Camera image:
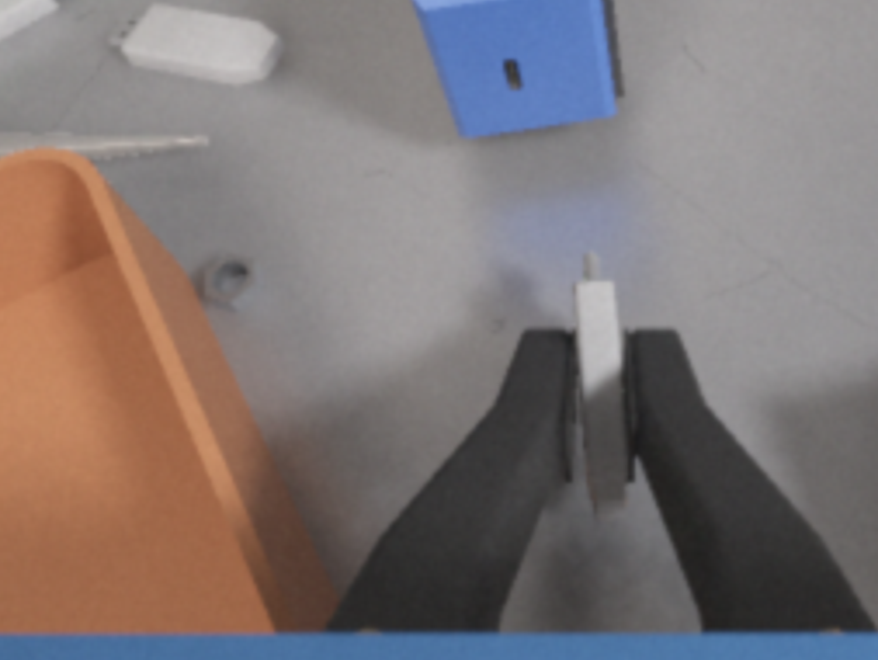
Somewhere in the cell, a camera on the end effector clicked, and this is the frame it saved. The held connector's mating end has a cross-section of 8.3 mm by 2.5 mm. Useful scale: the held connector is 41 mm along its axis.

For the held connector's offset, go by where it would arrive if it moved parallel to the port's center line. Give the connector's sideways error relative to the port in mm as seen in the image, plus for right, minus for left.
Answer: +10.1 mm

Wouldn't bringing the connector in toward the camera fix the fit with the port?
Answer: Yes

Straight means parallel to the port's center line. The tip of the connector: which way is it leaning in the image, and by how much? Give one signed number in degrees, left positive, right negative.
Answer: -2°

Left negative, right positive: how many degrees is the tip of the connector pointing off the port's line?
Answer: 2°

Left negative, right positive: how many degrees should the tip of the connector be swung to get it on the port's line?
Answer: -2°
